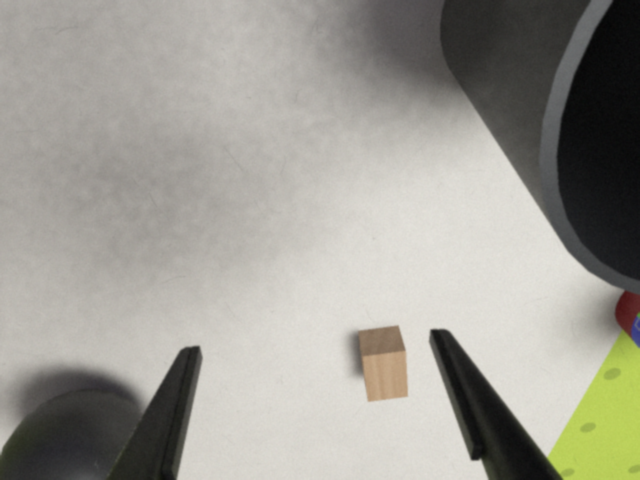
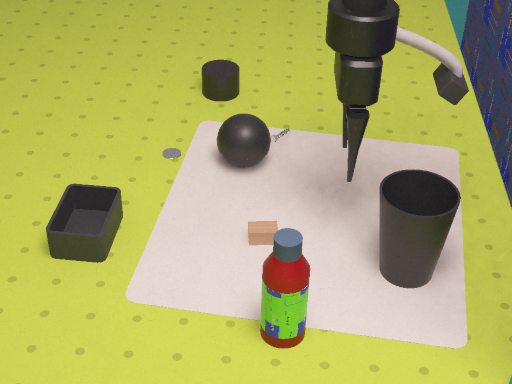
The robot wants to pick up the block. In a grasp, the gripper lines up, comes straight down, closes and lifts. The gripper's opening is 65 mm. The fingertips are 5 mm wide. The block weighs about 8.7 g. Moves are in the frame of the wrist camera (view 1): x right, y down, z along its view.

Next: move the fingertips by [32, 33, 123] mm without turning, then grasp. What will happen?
It's held firmly, and lifts cleanly.
